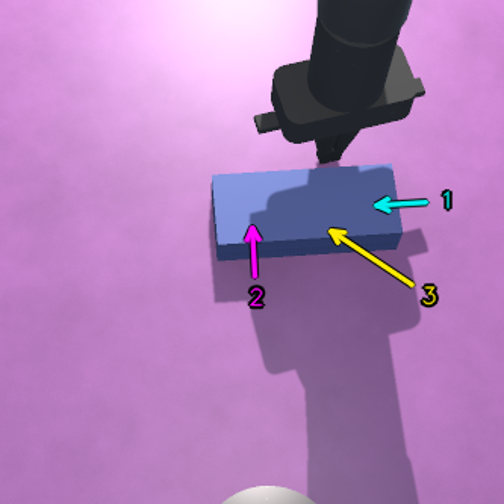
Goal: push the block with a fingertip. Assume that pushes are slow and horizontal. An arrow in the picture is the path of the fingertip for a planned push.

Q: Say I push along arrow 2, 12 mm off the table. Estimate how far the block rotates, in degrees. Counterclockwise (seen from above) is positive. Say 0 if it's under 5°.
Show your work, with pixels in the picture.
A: The push goes from (254, 276) to (252, 227).
In the picture, it goes mostly up.
The center of mass is at (304, 212).
The push's line passes left of the center of mass.
Pushing up, left of the center of mass, turns it clockwise.
Answer: -18
